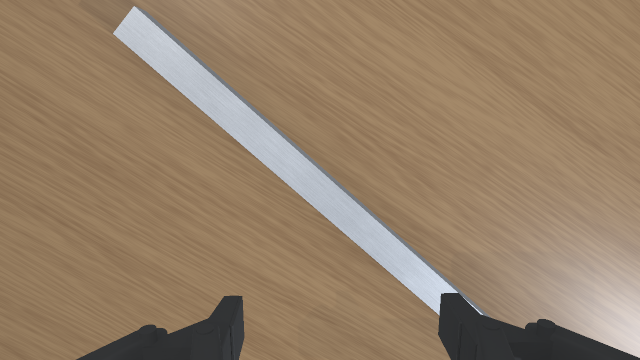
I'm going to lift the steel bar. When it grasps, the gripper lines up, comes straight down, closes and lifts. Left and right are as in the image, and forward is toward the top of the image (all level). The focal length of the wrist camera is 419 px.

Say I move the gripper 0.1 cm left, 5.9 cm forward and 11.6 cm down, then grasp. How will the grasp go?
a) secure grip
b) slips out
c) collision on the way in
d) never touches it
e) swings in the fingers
c

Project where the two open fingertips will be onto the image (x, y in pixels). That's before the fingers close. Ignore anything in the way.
(269, 111) and (382, 111)

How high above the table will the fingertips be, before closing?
0.5 cm

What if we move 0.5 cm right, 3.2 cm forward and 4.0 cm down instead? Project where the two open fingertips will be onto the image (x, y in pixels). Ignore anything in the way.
(267, 189) and (425, 188)

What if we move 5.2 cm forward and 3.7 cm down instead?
(252, 141) and (419, 140)
